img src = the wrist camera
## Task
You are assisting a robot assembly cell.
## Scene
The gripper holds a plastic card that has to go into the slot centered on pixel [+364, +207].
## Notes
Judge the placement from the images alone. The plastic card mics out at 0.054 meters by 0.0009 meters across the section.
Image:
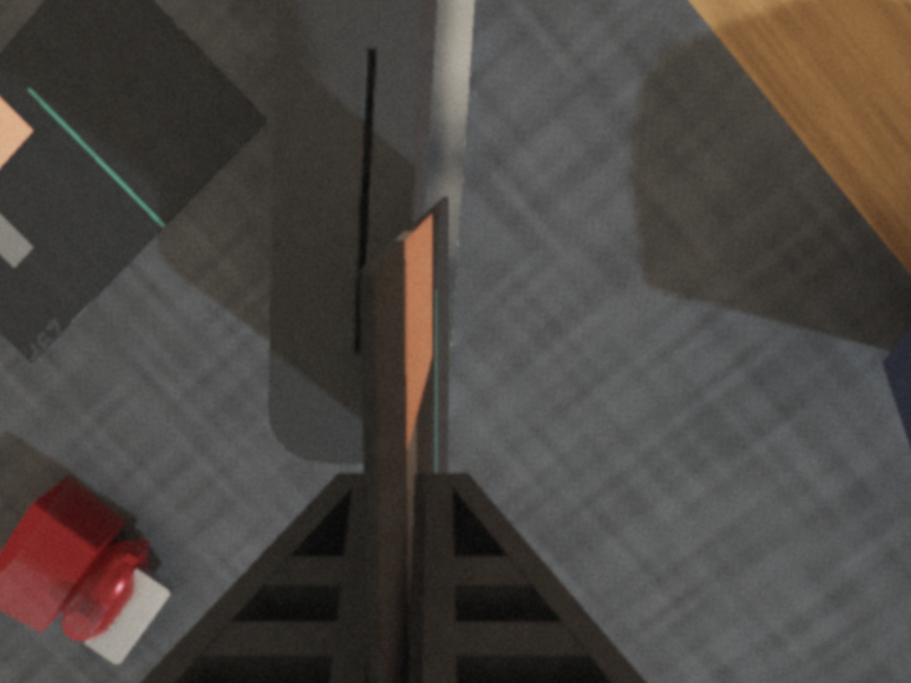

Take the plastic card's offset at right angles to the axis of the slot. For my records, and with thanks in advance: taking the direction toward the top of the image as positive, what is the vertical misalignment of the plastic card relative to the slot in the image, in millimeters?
-24.9 mm

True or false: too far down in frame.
True

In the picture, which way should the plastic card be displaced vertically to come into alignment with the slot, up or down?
Up

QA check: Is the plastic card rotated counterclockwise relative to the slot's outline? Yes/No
Yes

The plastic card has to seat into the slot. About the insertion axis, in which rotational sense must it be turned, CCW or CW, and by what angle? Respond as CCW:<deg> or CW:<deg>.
CW:3

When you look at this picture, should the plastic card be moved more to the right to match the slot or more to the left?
left

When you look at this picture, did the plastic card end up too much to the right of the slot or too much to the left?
right
